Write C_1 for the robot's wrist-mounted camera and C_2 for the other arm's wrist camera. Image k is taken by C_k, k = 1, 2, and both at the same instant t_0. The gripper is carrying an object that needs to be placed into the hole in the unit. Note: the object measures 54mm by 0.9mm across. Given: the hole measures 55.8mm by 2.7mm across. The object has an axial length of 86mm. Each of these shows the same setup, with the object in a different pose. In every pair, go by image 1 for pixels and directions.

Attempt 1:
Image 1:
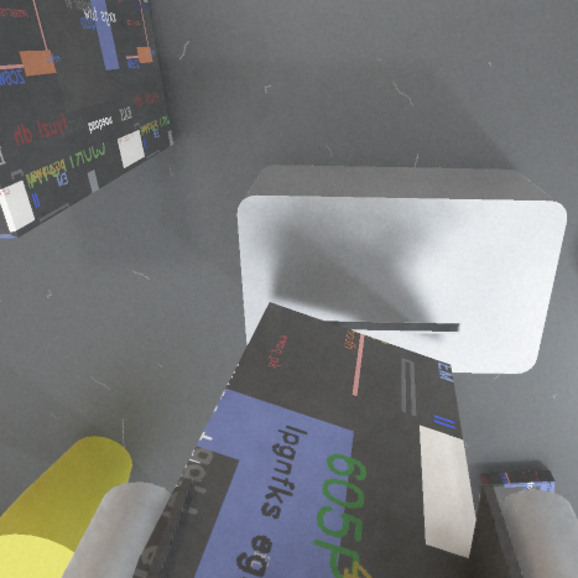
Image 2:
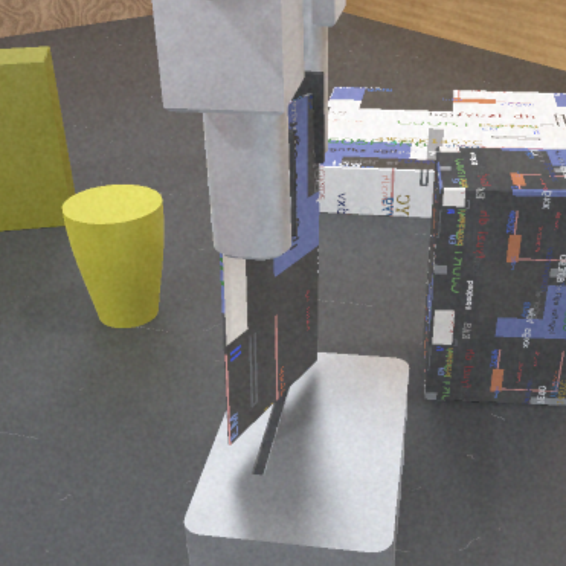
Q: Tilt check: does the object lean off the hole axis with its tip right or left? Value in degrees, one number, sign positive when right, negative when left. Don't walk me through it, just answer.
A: 5
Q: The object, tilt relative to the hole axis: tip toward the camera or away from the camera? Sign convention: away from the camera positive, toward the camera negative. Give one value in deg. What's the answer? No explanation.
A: 1
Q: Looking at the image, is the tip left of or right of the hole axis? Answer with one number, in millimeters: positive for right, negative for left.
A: -0.5
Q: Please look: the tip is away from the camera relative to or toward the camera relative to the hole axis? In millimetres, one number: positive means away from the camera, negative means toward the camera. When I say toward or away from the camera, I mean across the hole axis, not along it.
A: 0.0
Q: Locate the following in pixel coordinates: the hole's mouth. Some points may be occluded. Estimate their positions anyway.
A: (362, 326)

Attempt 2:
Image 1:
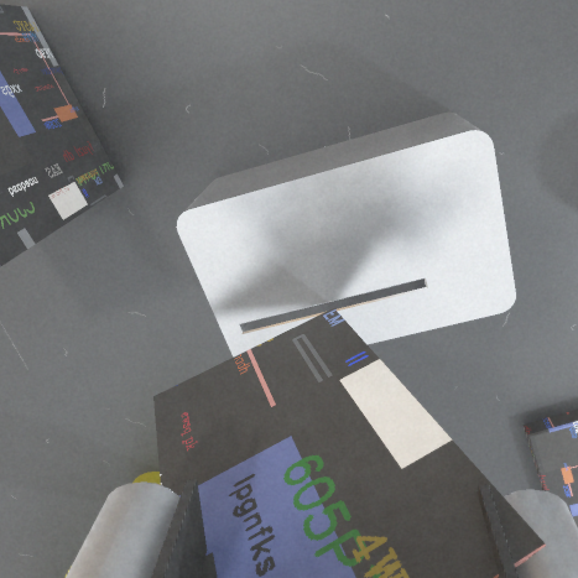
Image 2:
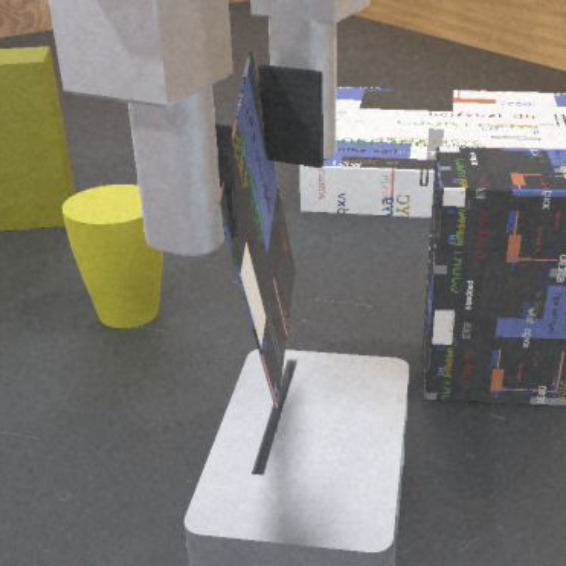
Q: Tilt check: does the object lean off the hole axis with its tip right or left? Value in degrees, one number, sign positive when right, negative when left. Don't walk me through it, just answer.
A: -20
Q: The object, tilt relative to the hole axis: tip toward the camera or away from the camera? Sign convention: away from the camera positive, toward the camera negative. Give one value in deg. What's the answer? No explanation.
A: 8
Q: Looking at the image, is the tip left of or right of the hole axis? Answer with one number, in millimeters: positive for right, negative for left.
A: -20.7
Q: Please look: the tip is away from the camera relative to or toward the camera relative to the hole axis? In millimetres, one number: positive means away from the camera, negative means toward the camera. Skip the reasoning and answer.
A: 12.2
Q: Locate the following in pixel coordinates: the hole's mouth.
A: (330, 306)

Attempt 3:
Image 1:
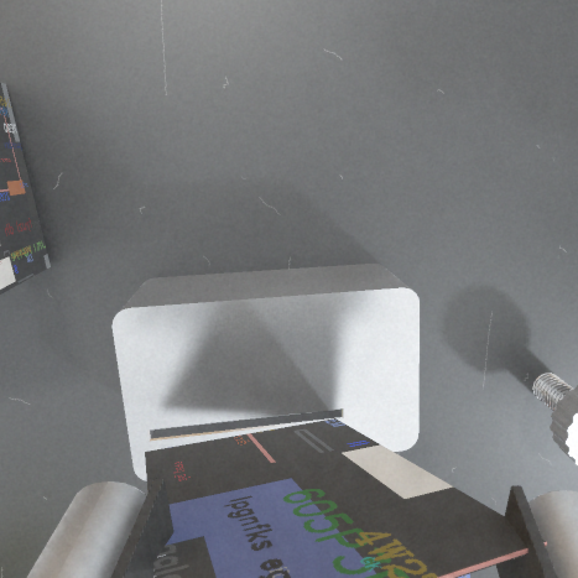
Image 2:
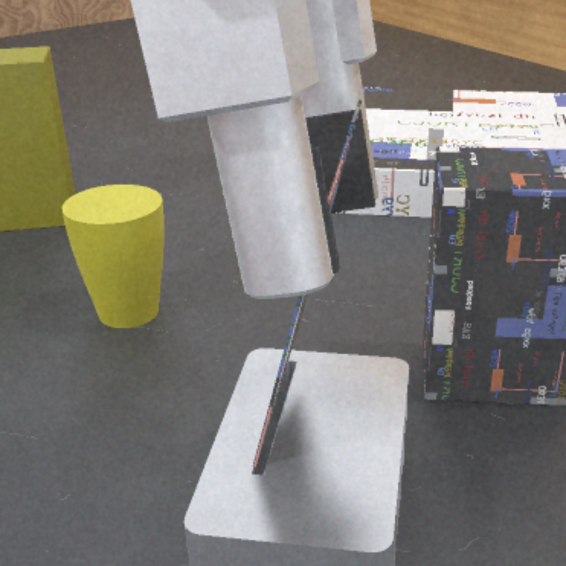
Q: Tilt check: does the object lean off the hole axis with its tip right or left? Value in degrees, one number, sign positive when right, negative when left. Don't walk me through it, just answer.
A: -12
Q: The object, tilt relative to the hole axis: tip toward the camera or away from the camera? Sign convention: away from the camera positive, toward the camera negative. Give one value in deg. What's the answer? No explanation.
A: 16
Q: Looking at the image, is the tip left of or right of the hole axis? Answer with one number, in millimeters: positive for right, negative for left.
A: -0.5
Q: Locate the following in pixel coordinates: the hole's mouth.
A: (248, 424)

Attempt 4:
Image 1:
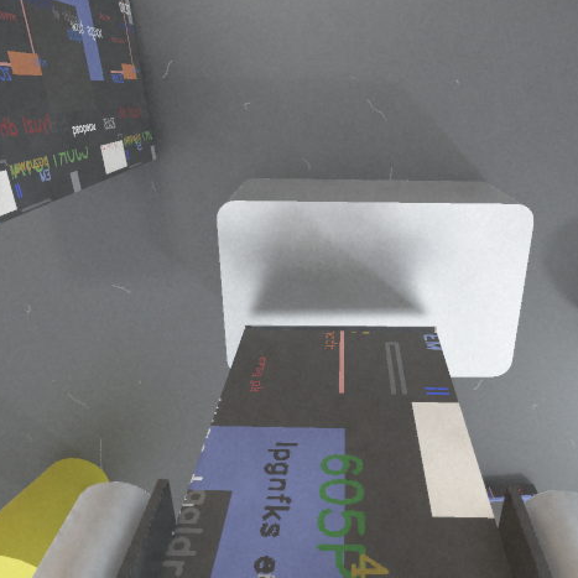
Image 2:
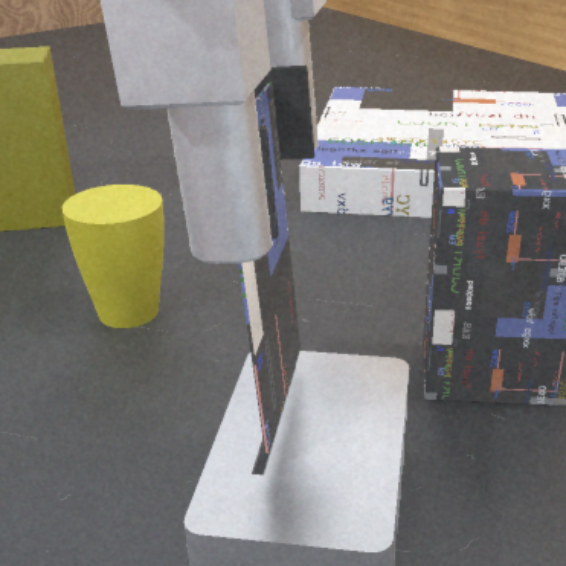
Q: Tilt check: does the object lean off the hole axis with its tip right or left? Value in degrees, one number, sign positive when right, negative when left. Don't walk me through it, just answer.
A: 2
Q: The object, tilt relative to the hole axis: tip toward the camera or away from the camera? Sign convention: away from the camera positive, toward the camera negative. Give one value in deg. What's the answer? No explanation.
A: -4
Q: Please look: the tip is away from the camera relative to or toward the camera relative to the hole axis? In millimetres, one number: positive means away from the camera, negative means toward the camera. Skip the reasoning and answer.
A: -2.5
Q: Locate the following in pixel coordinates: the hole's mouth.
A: (340, 331)

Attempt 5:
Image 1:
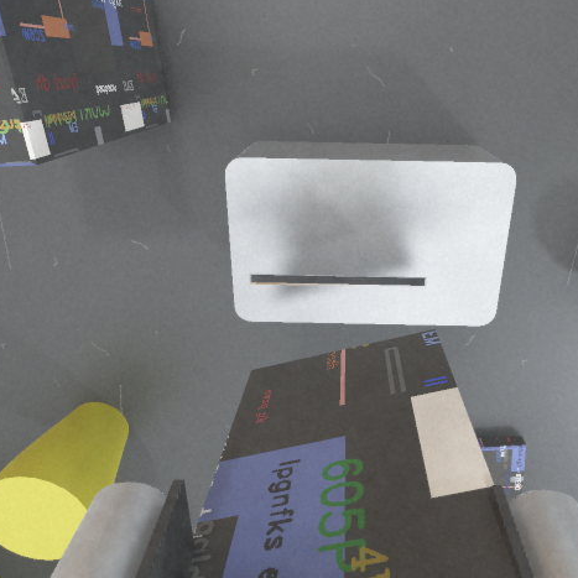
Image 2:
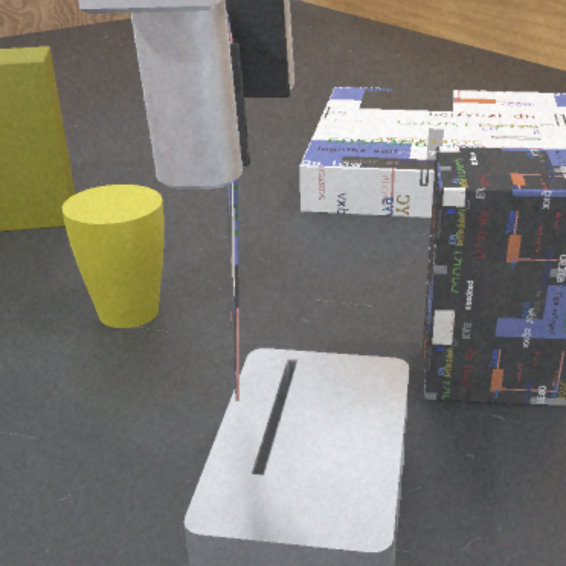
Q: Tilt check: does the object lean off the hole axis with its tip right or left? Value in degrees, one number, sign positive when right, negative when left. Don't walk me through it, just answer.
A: 0
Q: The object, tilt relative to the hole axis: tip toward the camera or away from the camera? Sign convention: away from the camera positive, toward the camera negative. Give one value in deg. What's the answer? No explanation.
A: 3
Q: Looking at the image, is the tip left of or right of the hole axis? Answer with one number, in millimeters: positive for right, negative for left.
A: 2.0
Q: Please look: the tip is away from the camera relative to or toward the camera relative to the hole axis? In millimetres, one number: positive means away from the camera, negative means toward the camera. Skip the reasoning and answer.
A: 11.4
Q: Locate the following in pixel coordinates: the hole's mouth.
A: (337, 280)
